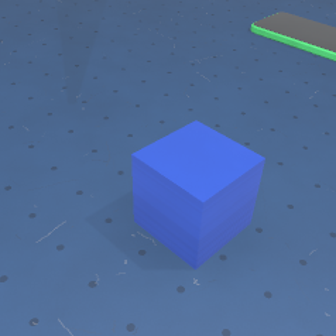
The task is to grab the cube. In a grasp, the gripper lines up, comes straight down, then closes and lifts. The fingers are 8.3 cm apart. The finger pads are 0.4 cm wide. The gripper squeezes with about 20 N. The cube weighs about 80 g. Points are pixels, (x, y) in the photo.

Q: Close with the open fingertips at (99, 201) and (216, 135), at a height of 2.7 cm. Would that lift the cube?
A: Yes.
